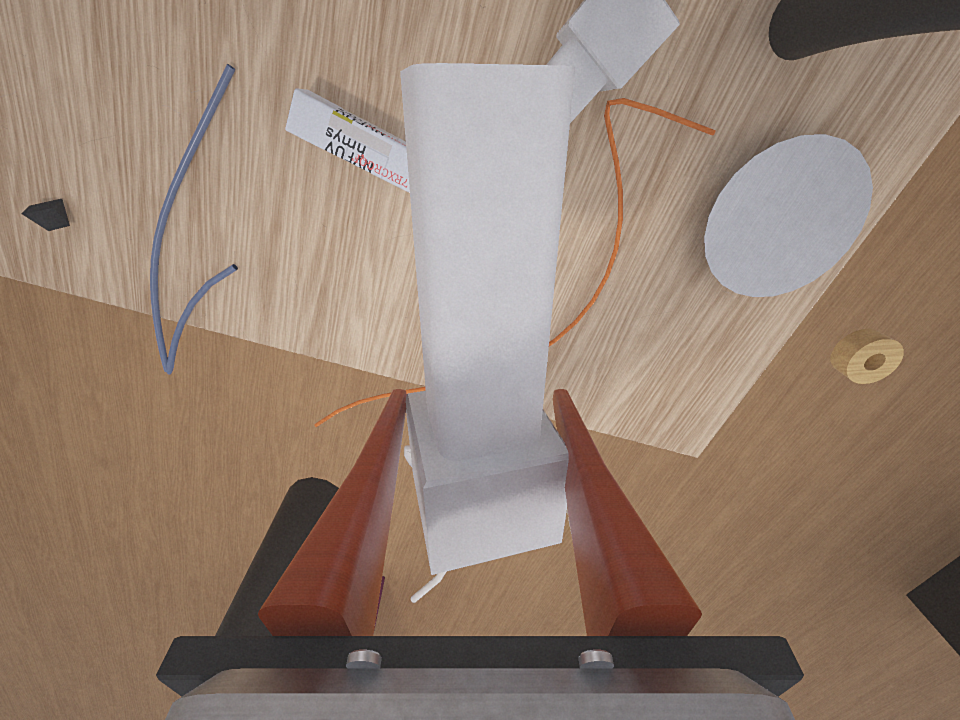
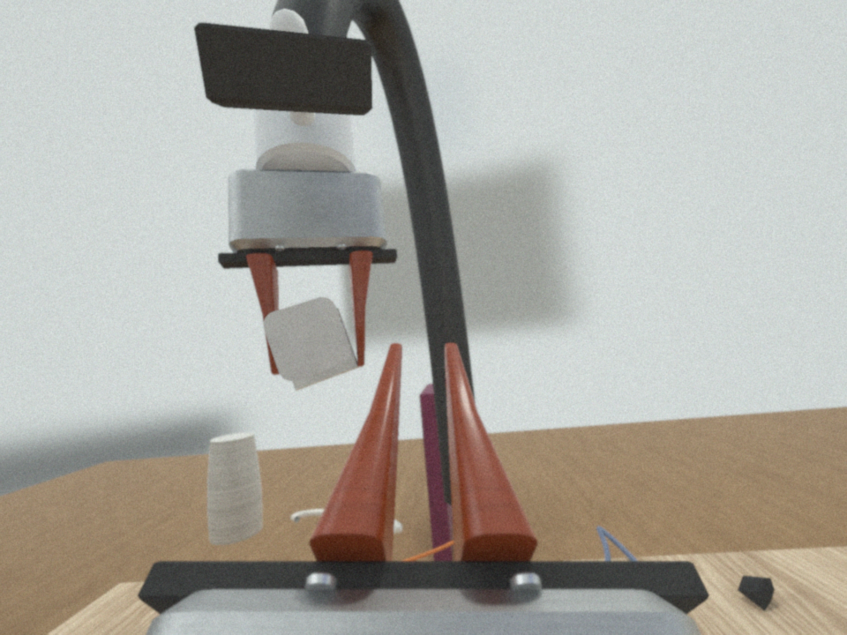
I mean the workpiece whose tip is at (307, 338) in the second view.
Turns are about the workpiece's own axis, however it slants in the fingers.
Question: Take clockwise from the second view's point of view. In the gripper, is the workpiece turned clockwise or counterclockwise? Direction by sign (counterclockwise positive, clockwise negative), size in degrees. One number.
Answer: 15
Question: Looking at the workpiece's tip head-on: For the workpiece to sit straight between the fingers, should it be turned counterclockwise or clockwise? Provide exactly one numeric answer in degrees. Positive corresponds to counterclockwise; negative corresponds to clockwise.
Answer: -15
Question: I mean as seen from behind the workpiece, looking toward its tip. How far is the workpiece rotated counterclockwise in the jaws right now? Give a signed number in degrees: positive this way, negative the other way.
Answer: -15
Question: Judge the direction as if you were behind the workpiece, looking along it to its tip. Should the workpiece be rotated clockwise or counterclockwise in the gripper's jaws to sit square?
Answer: Counterclockwise
